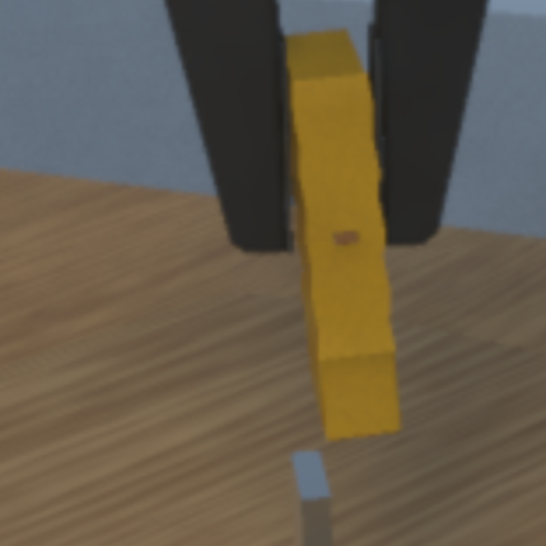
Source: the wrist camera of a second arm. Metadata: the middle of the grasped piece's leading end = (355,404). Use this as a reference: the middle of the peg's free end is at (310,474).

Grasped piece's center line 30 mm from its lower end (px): (329,138)
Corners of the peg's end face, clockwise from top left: (291,452), (319,450), (330,497), (301,499)
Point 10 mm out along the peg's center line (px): (307,386)
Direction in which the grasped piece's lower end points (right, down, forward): [0.07, 0.94, 0.33]
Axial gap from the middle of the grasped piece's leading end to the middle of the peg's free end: 7 mm
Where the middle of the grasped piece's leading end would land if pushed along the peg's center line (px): (357,466)
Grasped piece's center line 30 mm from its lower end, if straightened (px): (347,133)
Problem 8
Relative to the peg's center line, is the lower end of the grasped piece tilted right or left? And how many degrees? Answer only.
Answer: Right, 4°
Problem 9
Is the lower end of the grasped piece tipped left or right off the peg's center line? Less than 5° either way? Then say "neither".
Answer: neither
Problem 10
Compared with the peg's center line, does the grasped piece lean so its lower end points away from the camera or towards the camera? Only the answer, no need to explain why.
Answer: Away
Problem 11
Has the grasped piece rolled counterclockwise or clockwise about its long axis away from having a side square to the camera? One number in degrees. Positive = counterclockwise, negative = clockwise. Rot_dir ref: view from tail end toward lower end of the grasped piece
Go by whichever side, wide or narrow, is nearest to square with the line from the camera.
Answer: +4
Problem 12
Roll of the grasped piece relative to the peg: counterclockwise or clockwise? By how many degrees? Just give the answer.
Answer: 0°
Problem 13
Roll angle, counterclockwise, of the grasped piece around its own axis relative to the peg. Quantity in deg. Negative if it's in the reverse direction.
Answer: 0
